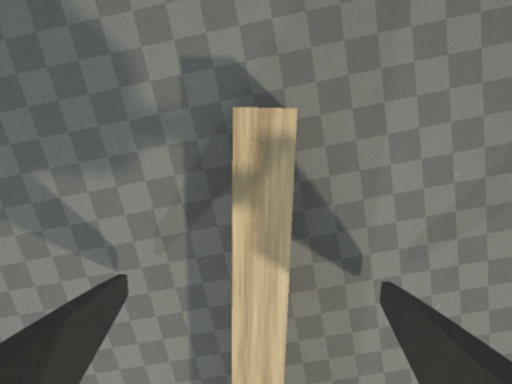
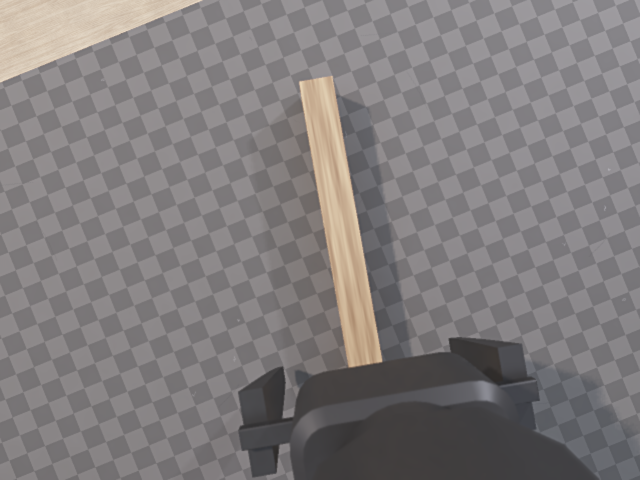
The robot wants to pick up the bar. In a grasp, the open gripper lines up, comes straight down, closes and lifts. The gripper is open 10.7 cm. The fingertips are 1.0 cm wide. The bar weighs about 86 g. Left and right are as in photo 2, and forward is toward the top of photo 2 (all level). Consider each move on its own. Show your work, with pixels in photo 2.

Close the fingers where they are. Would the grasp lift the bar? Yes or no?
Open fingertips: (284, 373) and (449, 345)
Their height above the table: 1.0 cm
Way in: clear.
The fingers overlap it by 1.9 cm from their tips.
Width at the pads: 1.9 cm
Once gripped, the pads press on it head-on.
Weight: about 86 g
Center of mass: (350, 281), 5.1 cm horizontally from the middle of where it's gripped
The pads can hold that.
Answer: Yes

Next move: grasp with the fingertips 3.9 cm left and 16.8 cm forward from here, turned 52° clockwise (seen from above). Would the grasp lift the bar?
Open fingertips: (244, 40) and (367, 153)
Their height above the table: 1.0 cm
Way in: clear.
The fingers overlap it by 1.8 cm from their tips.
They meet a corner or a slope.
That's too steep for friction to hold.
Answer: No.

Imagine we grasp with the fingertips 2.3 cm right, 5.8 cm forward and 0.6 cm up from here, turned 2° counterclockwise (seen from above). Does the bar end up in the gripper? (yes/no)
Open fingertips: (320, 287) and (488, 251)
Their height above the table: 1.6 cm
Way in: clear.
The fingers overlap it by 1.2 cm from their tips.
Width at the pads: 1.9 cm
Once gripped, the pads press on it head-on.
Weight: about 86 g
Center of mass: (350, 281), 0.1 cm horizontally from the middle of where it's gripped
The pads can hold that.
Answer: yes

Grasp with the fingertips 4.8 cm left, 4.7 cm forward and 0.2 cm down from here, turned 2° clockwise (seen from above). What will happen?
Open fingertips: (209, 297) and (373, 274)
Their height above the table: 0.8 cm
Way in: clear.
The fingers overlap it by 2.1 cm from their tips.
Width at the pads: 1.9 cm
Once gripped, the pads press on it head-on.
Weight: about 86 g
Center of mass: (350, 281), 0.2 cm horizontally from the middle of where it's gripped
The pads can hold that.
Answer: It's held firmly, and lifts cleanly.

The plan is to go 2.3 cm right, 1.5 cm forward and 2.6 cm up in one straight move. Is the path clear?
Path of the gripper's tip: (367, 359) to (411, 346)
Height above the table: 1.0 cm to 3.6 cm
Nothing is in the way.
Answer: Yes.

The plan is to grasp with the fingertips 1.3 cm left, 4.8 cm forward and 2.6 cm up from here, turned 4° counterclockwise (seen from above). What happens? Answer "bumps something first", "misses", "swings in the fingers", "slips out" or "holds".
Open fingertips: (259, 310) and (438, 266)
Their height above the table: 3.6 cm
Way in: clear.
Between the pads: nothing. They close 0.7 cm short of it.
Answer: misses
